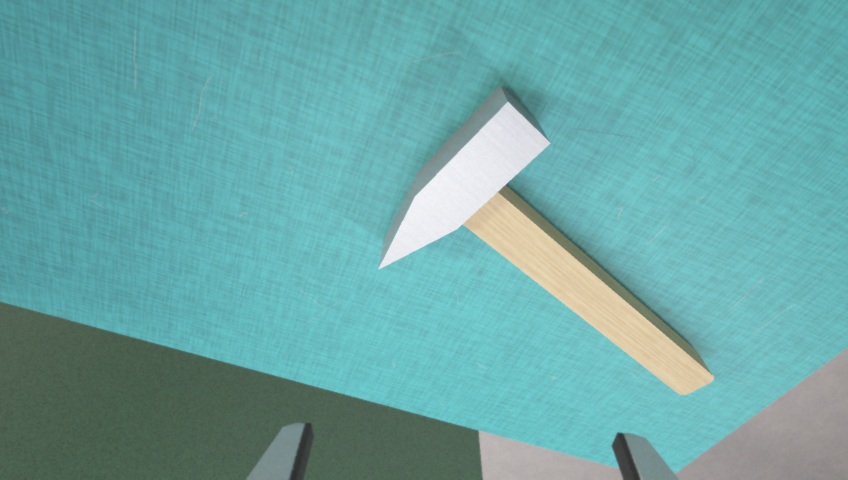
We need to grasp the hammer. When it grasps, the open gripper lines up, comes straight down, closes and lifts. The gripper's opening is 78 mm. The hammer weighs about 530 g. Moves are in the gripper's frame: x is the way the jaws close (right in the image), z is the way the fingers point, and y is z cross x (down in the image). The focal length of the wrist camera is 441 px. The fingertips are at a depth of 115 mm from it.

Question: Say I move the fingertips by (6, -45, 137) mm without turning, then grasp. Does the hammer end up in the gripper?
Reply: No

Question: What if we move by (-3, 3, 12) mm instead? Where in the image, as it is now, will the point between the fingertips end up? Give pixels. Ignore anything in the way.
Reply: (448, 399)

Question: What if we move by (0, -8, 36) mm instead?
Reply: (458, 312)

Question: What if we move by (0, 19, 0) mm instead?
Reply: (458, 473)

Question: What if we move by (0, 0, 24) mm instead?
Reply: (458, 361)

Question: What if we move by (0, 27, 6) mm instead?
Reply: (456, 466)

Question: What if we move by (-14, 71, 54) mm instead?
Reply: (416, 415)
